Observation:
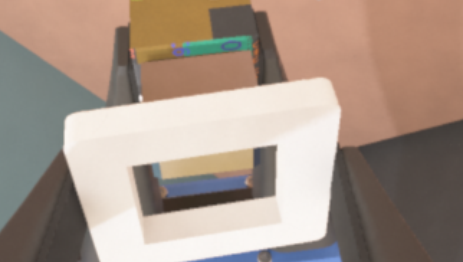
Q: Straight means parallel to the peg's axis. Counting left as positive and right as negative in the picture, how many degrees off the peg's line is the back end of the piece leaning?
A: -2°
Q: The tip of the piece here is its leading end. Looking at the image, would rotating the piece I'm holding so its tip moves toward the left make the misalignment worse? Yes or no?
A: Yes
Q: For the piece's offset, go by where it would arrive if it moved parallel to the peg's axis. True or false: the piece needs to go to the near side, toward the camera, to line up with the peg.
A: False
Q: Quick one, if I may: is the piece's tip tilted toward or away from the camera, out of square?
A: Away
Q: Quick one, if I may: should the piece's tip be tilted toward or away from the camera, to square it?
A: Toward
